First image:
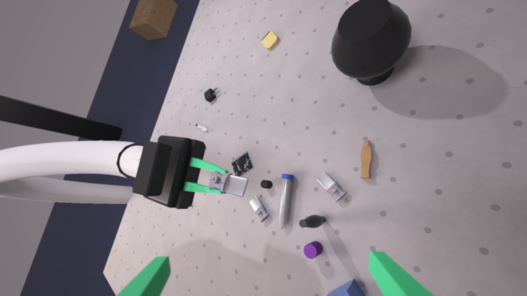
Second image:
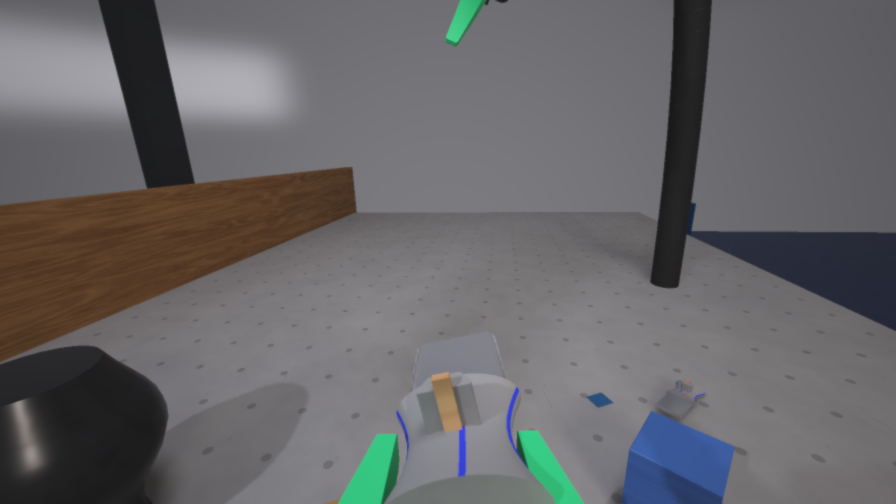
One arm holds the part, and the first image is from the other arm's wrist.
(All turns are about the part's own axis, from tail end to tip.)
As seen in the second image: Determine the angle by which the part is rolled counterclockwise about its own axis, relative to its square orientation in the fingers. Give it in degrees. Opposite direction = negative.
+11
